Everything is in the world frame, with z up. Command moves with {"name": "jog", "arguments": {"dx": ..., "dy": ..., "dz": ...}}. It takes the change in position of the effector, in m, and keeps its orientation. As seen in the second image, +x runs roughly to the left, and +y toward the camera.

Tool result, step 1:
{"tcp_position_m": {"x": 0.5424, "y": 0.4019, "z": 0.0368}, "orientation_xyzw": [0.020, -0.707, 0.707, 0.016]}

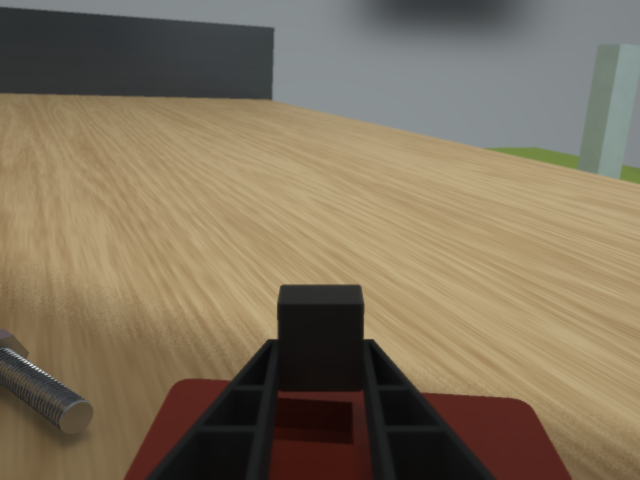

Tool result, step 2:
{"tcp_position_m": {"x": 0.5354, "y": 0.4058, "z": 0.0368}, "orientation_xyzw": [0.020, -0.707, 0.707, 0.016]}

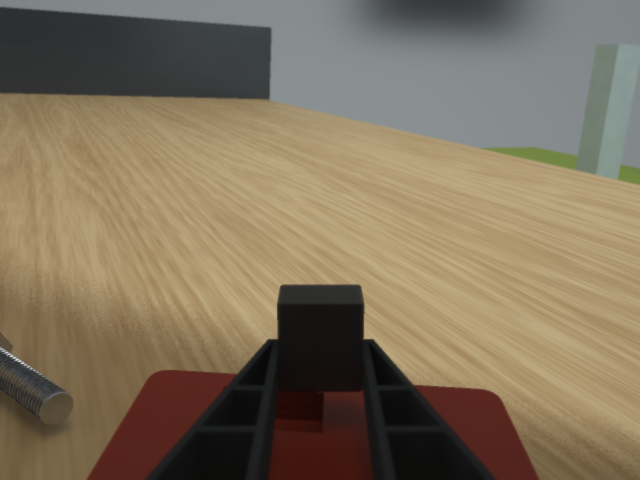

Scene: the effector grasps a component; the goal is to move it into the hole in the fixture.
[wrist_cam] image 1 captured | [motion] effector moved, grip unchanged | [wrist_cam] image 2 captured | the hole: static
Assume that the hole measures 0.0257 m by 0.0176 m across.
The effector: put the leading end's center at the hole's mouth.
{"name": "jog", "arguments": {"dx": 0.0118, "dy": -0.0003, "dz": -0.0081}}

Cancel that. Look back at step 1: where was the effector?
{"x": 0.5424, "y": 0.4019, "z": 0.0368}

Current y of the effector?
0.4058
